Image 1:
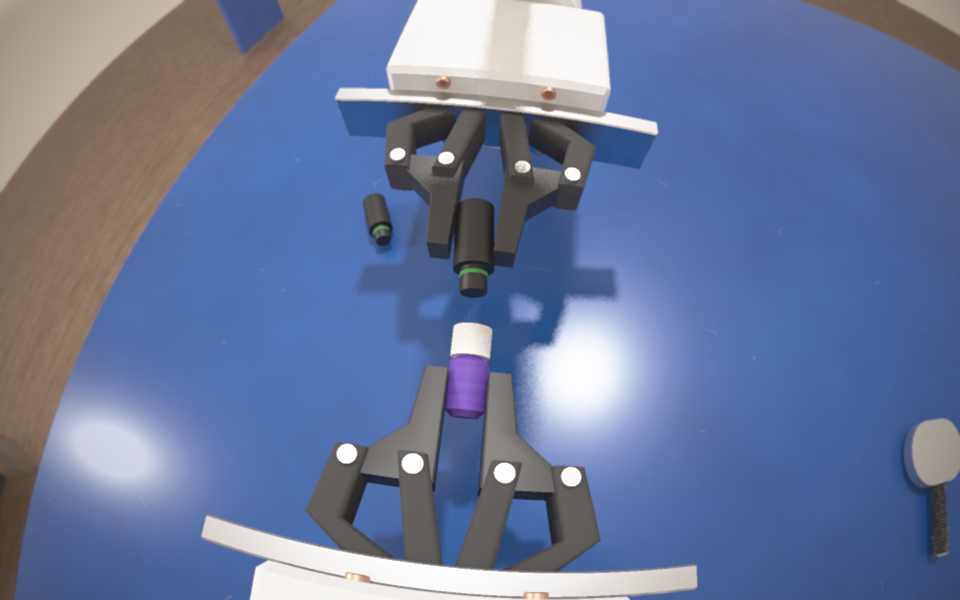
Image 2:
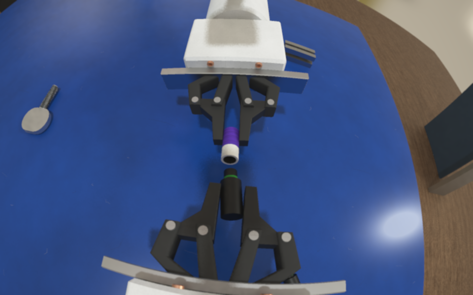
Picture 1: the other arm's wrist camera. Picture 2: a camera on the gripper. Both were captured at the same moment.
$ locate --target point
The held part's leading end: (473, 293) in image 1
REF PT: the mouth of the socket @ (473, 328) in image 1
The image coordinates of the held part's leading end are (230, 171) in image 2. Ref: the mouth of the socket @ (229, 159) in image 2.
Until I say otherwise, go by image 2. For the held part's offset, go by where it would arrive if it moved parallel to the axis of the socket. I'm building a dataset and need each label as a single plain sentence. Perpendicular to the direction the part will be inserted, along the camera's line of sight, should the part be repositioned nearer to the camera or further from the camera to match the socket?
It should be repositioned further from the camera.
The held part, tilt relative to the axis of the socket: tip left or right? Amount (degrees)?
Left, 5 degrees
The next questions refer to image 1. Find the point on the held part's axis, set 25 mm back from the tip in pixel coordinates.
(475, 215)
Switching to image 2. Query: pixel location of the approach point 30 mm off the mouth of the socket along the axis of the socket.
(226, 206)
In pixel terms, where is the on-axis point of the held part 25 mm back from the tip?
(231, 213)
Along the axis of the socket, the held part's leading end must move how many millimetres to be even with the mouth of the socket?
9.4 mm
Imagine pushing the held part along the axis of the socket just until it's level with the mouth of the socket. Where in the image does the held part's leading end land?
(231, 157)
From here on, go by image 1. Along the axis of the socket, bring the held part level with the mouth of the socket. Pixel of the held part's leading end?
(469, 326)
